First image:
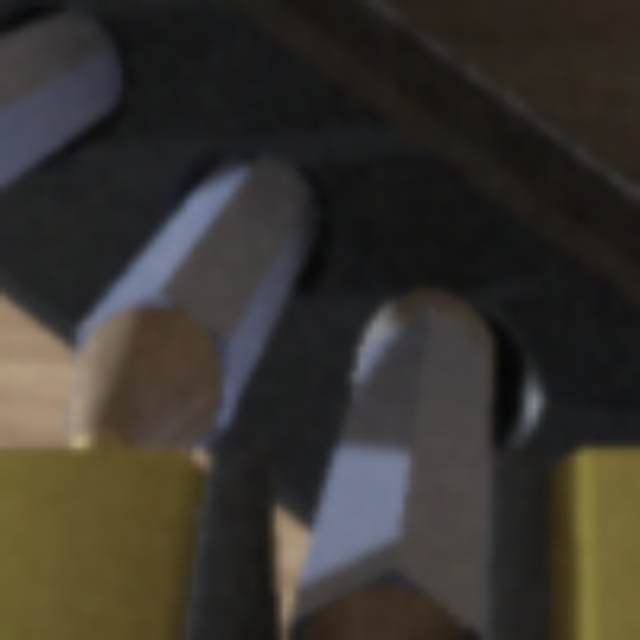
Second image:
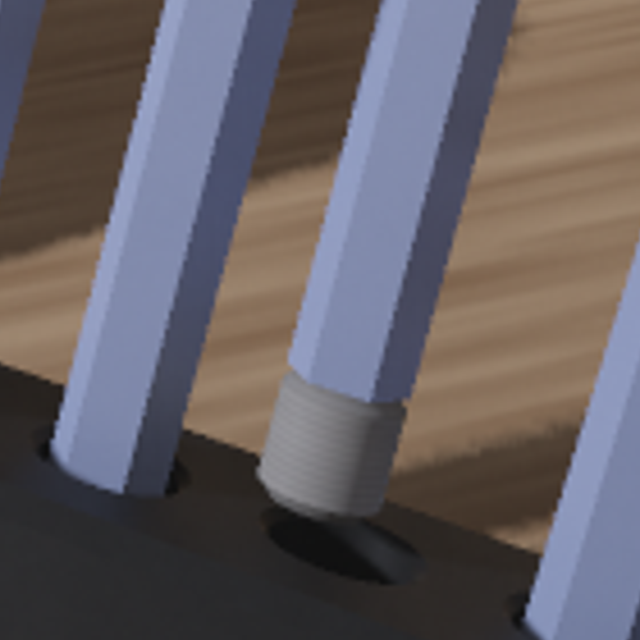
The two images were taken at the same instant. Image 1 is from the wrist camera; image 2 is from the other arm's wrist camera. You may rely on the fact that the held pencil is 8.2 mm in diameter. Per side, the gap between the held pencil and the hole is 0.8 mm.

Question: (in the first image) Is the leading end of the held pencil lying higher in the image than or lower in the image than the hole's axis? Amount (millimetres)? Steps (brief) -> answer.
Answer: Leading end at (427,359), hole at (452,389)
Gap along the axis ≈ 1.7 mm
Pushed straight in, it lands at (428,353)
Its miss has a component of 35.7 px toward the top of the picture
Scale that way ≈ 17.03 px/mm
Offset = 35.7 / 17.03 = 2.1 mm
So: Higher, 2.1 mm
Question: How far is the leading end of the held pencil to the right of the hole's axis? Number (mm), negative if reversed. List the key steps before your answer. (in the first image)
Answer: Leading end at (427,359), hole at (452,389)
Gap along the axis ≈ 1.7 mm
Pushed straight in, it lands at (428,353)
Its miss has a component of 24.0 px to the left
Scale that way ≈ 15.77 px/mm
Offset = 24.0 / 15.77 = 1.5 mm
So: -1.5
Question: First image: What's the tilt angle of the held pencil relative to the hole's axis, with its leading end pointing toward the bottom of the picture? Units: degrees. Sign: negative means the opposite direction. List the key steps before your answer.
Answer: Leading end at (427,359)
50 mm back along its center line: (400,561)
If it were straight, that would be at (387,625)
The difference has a component of 63.2 px toward the top of the picture
At about 26.16 px/mm, that's 63.2 / 26.16 = 2.4 mm
Its back end leans asin(2.4 / 50) = 3° that way, so its leading end points toward the bottom of the picture
So: 3
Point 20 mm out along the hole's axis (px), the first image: (443,474)
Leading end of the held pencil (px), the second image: (315,503)
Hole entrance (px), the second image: (342,543)
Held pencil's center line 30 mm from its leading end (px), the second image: (431,69)
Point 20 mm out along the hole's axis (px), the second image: (423,260)
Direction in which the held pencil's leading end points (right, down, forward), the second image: [-0.21, 0.96, 0.17]
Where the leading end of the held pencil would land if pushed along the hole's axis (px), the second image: (309,526)
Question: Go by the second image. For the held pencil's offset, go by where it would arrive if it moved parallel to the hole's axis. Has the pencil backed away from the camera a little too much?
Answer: Yes
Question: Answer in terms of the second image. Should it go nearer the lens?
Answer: Yes
